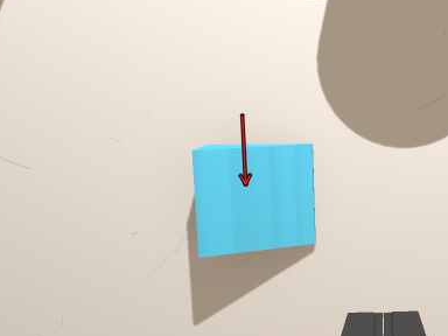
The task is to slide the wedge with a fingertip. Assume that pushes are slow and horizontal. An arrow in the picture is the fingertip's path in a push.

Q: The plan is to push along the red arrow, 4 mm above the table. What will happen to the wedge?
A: It slides along with almost no turn.
